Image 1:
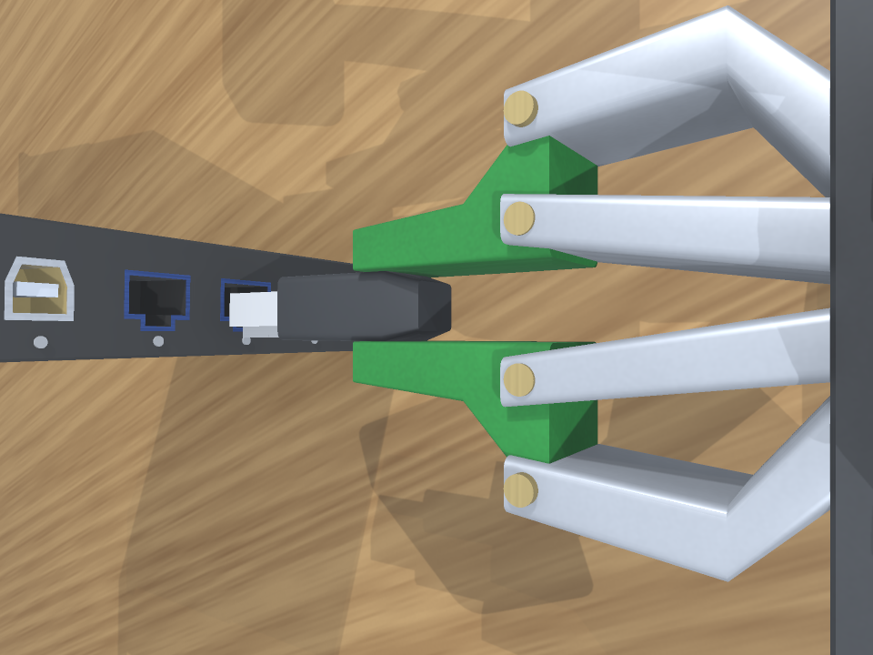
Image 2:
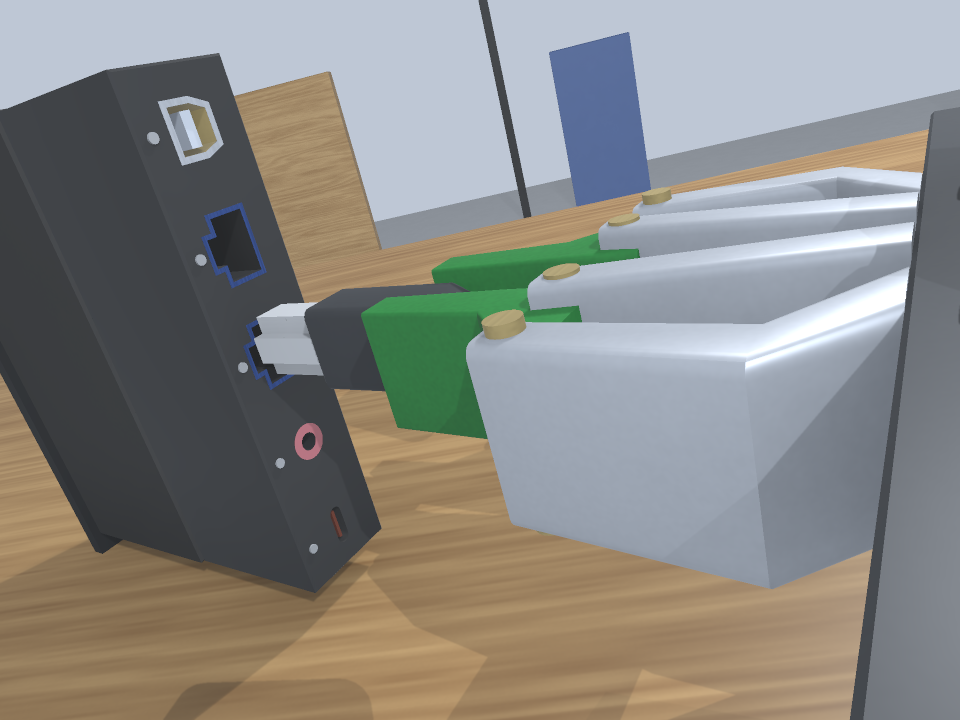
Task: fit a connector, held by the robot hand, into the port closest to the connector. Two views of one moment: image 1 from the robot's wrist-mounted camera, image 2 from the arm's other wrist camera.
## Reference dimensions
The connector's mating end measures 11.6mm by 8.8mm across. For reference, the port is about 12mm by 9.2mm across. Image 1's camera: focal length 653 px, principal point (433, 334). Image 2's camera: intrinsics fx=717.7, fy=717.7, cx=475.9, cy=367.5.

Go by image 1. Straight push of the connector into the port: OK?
Not yet. Shift the connector 2.1 mm toward the top of the picture and 3.2 mm away from the viewer. Then guide it straight in.
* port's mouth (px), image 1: (246, 301)
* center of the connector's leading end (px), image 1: (251, 310)
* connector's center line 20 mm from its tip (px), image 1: (323, 309)
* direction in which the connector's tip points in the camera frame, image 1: [-0.84, 0.00, 0.54]
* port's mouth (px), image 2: (274, 348)
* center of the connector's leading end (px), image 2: (278, 338)
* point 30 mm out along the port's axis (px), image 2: (389, 350)
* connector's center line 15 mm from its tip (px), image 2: (335, 338)
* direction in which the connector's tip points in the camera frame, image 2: [-0.84, -0.02, 0.55]
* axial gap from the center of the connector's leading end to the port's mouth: 5.1 mm
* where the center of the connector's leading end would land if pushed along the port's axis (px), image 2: (261, 338)
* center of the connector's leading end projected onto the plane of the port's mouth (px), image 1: (234, 310)
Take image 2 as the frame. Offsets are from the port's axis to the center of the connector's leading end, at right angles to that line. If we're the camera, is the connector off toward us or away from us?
toward us
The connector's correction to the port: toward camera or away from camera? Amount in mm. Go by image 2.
Away from camera, 3.3 mm.
